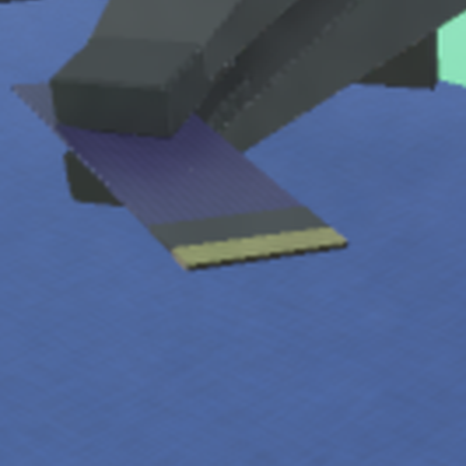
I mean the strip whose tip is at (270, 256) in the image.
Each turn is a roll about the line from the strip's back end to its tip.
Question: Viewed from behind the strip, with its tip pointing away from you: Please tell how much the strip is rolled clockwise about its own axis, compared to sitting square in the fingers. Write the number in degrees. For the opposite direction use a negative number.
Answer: -13
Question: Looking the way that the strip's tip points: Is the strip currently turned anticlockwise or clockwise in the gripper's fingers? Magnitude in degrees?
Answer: 13 degrees anticlockwise
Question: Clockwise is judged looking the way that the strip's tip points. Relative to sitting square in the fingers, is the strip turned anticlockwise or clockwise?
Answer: Anticlockwise
